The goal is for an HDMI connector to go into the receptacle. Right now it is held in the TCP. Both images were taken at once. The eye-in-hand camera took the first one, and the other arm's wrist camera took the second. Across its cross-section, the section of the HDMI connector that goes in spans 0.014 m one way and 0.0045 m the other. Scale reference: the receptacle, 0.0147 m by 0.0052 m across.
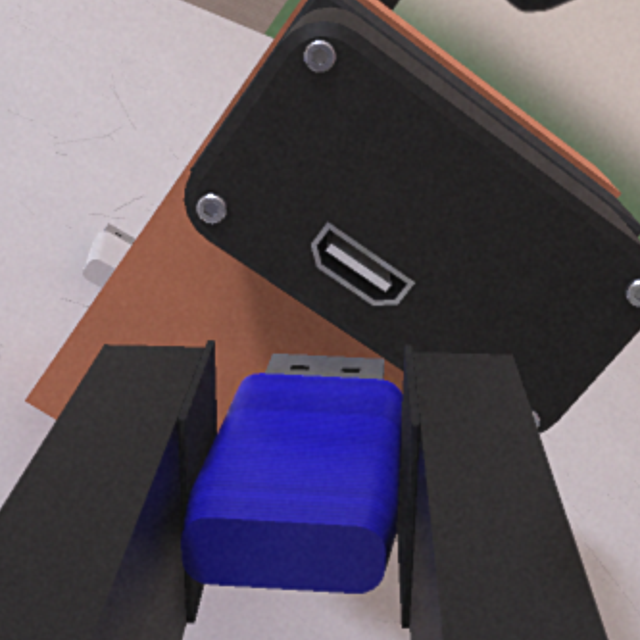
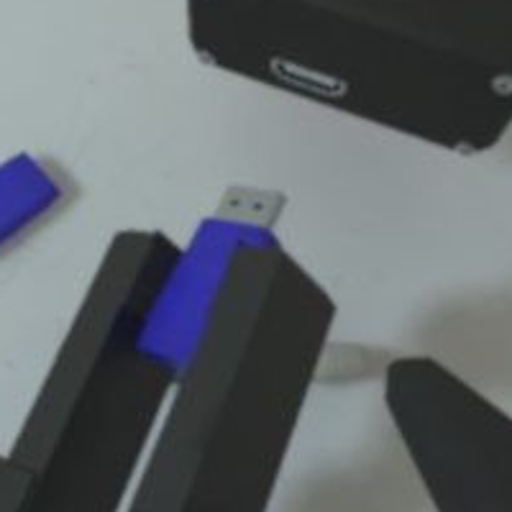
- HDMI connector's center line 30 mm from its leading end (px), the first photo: (296,499)
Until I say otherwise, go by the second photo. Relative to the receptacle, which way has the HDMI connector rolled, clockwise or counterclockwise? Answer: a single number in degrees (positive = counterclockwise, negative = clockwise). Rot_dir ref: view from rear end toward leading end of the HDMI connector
35
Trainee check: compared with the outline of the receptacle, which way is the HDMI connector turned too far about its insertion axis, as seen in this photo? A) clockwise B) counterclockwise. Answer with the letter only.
B
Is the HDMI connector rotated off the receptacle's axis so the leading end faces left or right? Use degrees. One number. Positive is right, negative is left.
4
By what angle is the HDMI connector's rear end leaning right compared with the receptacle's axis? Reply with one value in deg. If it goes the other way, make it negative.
-4
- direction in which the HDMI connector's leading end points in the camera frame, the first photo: [0.06, -0.29, 0.96]
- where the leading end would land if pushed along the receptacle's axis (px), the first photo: (335,293)
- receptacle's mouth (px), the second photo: (308,78)
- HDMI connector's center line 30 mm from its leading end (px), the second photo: (195,320)
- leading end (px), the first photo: (328,371)
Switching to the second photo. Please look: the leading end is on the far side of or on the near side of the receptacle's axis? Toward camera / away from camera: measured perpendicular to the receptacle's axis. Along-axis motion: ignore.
far side
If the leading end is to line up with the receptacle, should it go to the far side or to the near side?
near side
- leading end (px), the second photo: (260,193)
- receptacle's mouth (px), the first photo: (358,269)
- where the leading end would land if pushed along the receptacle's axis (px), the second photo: (303,90)
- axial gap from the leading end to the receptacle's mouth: 26.7 mm
